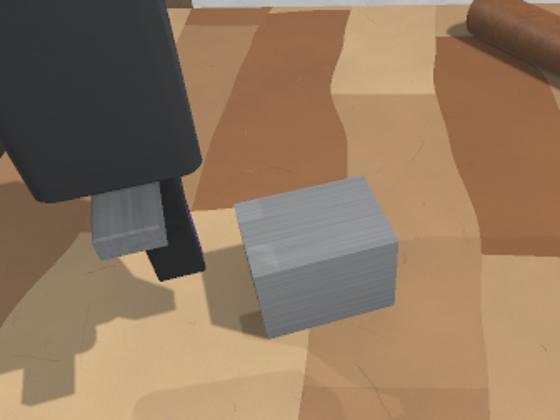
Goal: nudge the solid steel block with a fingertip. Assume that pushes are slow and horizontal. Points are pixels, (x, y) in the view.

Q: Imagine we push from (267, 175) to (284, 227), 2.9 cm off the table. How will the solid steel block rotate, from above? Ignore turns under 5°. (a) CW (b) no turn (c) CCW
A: c
